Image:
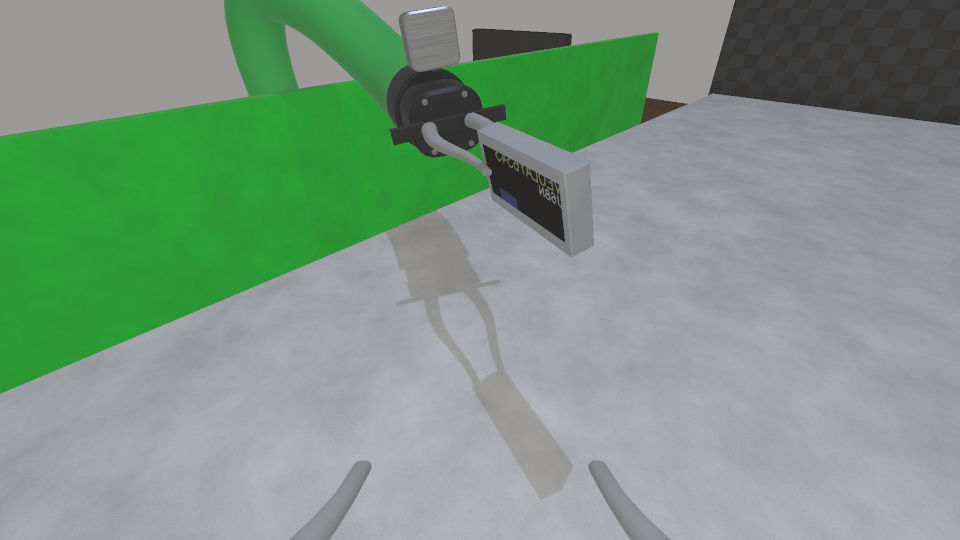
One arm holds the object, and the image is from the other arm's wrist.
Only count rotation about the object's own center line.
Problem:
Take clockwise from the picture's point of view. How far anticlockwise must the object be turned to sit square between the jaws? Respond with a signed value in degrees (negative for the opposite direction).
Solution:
-6

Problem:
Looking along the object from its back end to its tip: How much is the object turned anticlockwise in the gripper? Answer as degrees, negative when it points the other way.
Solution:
-6

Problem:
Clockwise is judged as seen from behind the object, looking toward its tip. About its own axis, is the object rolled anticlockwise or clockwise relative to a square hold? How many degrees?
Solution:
6° clockwise
